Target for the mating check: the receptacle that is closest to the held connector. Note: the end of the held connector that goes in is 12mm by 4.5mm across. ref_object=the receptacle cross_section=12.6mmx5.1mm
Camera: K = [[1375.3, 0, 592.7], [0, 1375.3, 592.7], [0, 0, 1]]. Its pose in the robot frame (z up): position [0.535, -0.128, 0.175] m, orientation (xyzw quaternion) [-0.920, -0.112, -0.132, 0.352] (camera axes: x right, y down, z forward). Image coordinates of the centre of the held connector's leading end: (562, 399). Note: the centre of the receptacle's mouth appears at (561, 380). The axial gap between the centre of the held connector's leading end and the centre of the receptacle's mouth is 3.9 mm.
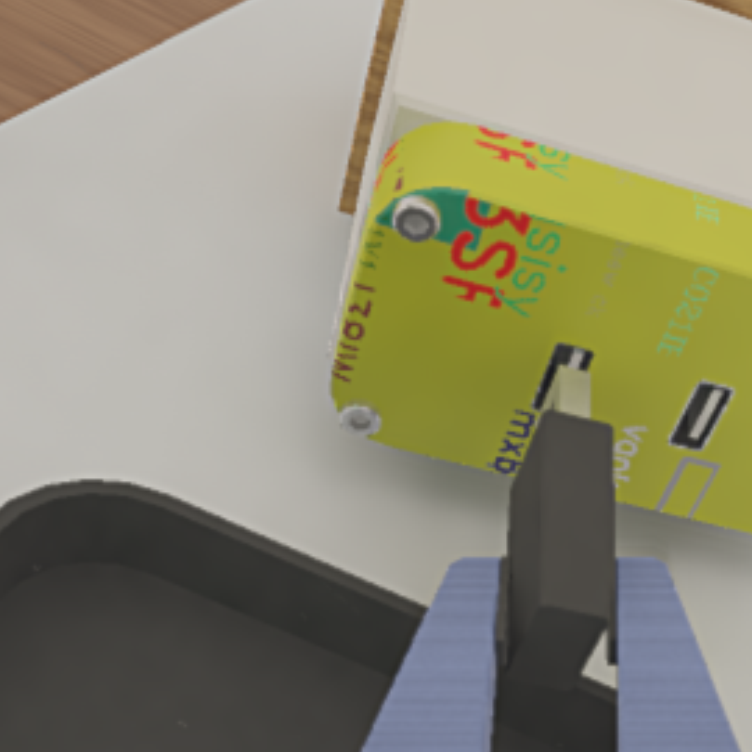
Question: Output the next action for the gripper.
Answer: It's lined up and straight, so push it straight in.
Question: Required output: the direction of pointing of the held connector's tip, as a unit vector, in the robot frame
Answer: [-0.12, 0.99, 0.00]
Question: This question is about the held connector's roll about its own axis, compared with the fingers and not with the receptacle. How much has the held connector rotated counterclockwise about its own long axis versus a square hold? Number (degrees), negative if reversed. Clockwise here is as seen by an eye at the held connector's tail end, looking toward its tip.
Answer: -19
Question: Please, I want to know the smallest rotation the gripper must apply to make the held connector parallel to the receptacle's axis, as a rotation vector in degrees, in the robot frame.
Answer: [0, 0, 0]
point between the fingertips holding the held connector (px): (558, 568)
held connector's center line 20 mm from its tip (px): (559, 500)
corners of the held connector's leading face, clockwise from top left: (559, 363), (590, 371), (564, 432), (534, 425)
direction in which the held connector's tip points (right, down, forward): [0.00, -0.76, 0.65]
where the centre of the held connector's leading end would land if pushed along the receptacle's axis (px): (562, 380)
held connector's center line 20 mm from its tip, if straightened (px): (560, 500)
